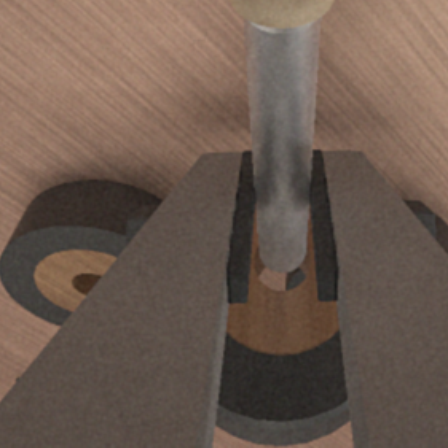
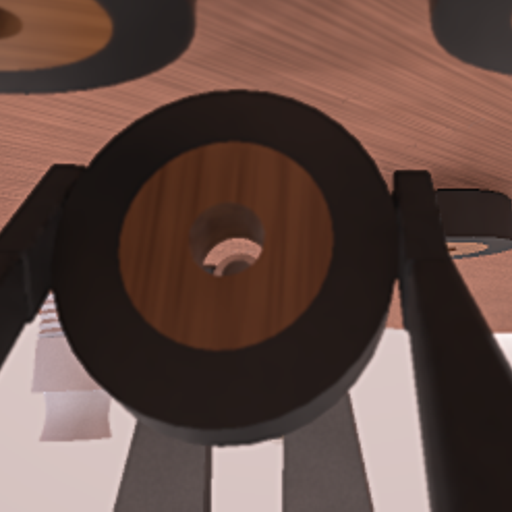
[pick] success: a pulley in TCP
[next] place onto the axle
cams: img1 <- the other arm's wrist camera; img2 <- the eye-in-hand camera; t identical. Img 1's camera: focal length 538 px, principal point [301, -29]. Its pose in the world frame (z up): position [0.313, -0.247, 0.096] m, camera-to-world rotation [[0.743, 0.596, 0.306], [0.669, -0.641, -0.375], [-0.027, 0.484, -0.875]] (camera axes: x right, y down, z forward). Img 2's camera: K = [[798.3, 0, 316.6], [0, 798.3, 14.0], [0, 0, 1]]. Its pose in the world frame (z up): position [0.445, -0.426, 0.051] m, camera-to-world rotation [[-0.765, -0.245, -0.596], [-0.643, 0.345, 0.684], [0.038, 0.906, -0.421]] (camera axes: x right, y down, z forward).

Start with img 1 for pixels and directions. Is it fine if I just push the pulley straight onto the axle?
Yes. It's lined up and straight, so push it straight on.
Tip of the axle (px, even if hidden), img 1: [282, 251]
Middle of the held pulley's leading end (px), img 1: [282, 259]
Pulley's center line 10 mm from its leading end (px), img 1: [282, 280]
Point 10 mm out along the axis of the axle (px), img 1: [282, 273]
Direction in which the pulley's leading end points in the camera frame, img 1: [0.02, -0.76, -0.65]
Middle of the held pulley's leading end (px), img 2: [236, 271]
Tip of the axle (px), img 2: [237, 276]
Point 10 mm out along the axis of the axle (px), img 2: [231, 253]
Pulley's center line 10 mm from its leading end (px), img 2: [229, 248]
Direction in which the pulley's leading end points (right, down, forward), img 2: [0.01, 0.59, 0.81]
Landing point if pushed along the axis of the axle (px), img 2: [237, 277]
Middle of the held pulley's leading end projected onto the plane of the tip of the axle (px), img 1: [282, 252]
